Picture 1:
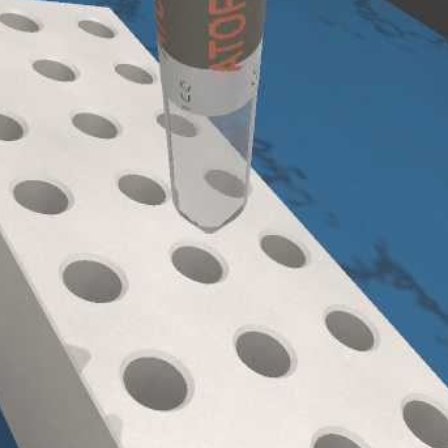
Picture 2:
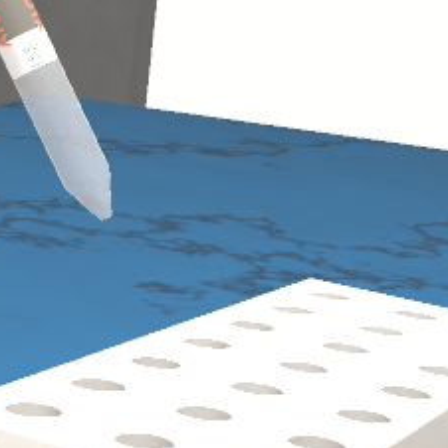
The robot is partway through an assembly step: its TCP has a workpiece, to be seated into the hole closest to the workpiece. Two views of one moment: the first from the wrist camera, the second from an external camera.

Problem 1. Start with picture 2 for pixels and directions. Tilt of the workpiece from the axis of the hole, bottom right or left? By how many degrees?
Right, 31°

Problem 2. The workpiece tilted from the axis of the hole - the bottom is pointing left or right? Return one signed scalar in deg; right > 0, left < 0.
31

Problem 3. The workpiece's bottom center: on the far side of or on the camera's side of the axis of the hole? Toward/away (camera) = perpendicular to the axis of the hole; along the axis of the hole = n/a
Far side

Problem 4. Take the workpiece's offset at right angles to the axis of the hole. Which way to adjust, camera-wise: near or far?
Near.

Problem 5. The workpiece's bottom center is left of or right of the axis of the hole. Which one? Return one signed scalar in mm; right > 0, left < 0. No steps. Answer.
-2.1

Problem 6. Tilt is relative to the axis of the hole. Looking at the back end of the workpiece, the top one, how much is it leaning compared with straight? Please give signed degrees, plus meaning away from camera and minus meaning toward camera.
+6°

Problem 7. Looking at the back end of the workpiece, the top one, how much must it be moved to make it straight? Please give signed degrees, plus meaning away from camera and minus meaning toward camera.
-6°
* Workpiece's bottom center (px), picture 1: (209, 226)
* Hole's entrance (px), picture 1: (157, 379)
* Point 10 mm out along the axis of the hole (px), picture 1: (175, 342)
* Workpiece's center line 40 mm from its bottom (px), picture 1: (209, 38)
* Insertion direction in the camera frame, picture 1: [-0.35, 0.74, 0.58]
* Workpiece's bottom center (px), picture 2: (106, 218)
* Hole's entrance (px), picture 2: (99, 381)
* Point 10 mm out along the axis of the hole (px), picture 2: (103, 338)
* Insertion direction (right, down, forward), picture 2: [-0.11, 0.94, 0.33]
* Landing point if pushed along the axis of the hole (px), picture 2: (90, 377)
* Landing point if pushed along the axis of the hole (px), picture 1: (138, 376)

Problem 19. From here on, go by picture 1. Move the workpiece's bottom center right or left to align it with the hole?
Right

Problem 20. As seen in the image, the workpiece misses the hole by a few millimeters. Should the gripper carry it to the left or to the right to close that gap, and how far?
To the right, 3.2 mm
